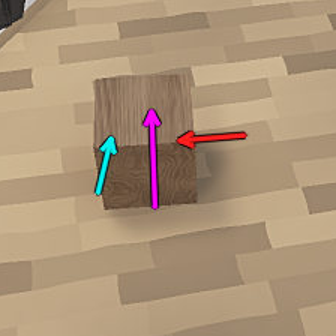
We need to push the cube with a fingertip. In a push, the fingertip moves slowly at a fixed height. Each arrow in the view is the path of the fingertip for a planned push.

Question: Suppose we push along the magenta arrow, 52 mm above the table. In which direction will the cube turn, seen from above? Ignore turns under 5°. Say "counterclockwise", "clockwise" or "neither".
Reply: counterclockwise
